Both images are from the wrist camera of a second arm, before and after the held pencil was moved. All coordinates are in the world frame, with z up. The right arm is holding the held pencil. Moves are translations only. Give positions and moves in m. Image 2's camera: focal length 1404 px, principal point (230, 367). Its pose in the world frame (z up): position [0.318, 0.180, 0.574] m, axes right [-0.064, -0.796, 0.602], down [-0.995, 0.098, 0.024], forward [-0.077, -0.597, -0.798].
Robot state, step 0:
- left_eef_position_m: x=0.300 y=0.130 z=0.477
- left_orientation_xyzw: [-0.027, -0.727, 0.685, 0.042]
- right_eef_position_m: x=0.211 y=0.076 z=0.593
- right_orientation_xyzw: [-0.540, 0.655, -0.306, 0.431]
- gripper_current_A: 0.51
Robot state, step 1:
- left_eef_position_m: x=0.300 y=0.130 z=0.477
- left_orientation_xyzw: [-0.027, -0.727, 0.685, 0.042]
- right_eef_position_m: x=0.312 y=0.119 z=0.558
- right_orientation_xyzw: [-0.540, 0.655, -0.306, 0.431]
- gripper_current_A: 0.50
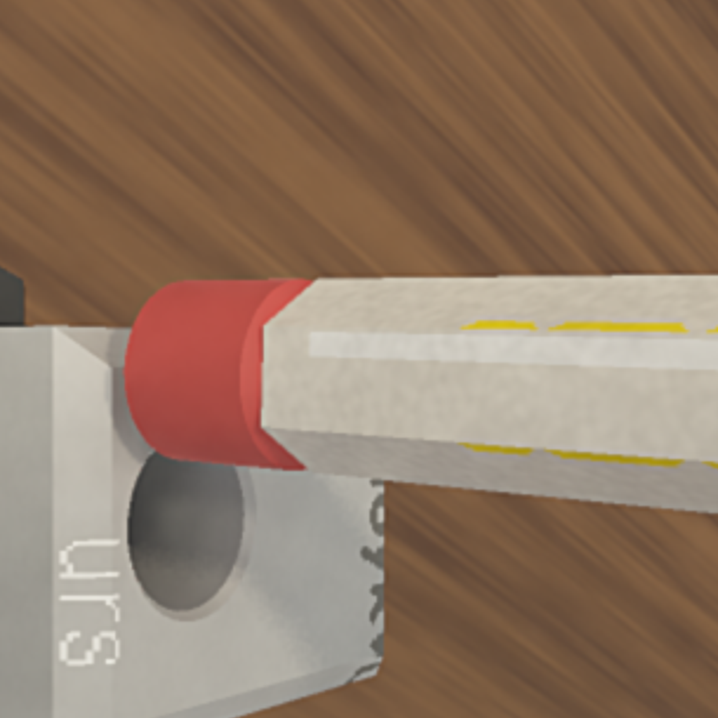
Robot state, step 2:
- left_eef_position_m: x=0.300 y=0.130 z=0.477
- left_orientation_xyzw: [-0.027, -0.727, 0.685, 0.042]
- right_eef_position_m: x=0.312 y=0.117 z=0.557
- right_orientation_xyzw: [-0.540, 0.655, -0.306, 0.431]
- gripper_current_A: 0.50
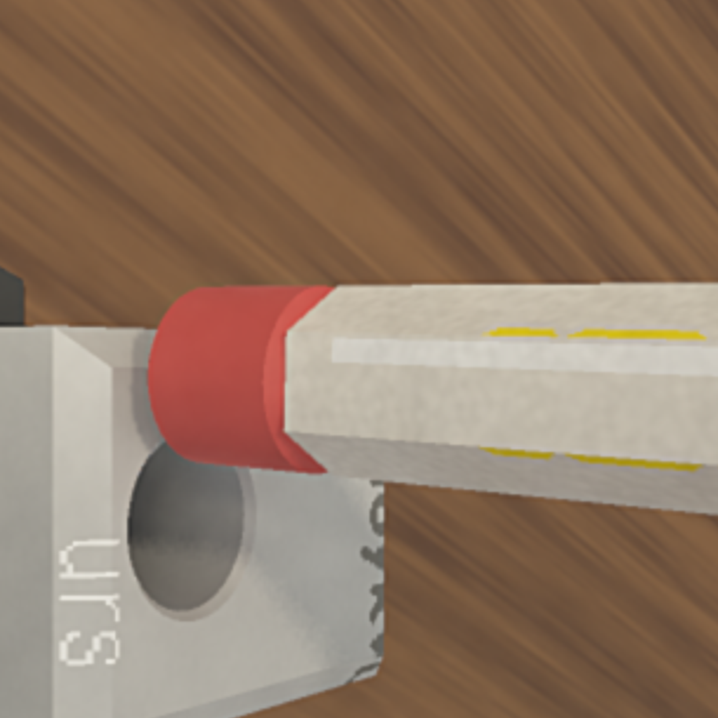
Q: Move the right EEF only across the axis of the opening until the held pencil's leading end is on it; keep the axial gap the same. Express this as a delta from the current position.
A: x=-0.010 y=-0.001 z=0.000

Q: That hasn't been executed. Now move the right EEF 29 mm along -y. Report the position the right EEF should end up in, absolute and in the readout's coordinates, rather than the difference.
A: x=0.312 y=0.088 z=0.557

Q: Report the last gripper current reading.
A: 0.50 A

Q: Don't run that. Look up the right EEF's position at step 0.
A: x=0.211 y=0.076 z=0.593
